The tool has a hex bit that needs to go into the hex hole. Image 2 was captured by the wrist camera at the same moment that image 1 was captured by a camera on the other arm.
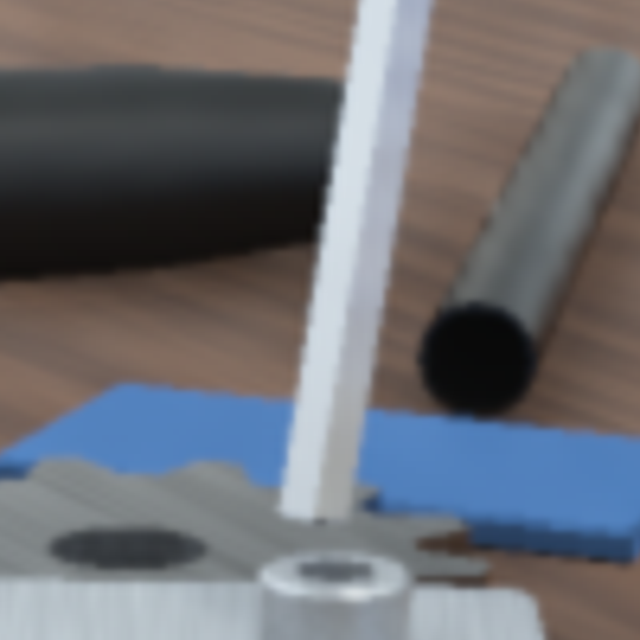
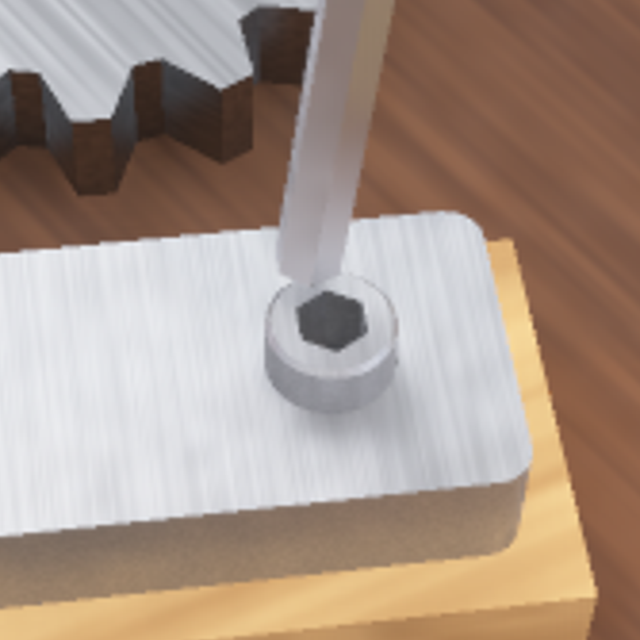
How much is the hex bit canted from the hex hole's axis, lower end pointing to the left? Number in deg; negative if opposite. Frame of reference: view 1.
8
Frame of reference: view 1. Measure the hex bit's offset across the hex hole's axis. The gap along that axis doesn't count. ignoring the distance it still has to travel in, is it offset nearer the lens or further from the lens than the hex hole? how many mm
further from the lens, 3 mm
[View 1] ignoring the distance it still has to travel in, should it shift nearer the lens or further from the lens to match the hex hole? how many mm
nearer the lens, 3 mm
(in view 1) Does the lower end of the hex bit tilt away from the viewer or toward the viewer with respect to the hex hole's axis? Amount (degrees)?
8° toward
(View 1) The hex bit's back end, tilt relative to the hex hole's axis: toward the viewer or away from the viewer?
Away
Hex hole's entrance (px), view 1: (335, 570)
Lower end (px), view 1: (313, 518)
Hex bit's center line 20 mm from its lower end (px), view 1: (366, 186)
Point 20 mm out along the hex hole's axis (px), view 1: (343, 239)
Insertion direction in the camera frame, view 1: [-0.01, 0.96, 0.26]
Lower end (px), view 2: (306, 265)
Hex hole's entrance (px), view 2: (331, 320)
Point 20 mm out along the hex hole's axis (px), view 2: (342, 112)
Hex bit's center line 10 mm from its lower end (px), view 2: (328, 147)
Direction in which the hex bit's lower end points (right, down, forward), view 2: [-0.14, 0.63, 0.77]
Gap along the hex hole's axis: 2 mm
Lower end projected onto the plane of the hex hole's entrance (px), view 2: (305, 288)
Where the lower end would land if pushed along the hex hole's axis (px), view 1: (312, 557)
